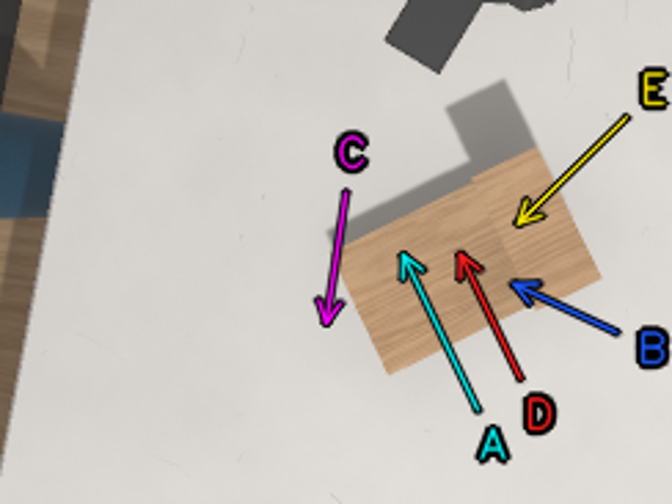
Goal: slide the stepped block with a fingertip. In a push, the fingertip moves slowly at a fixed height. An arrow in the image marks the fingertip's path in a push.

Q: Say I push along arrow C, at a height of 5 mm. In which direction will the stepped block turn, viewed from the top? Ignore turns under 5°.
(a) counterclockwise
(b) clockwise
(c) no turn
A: a
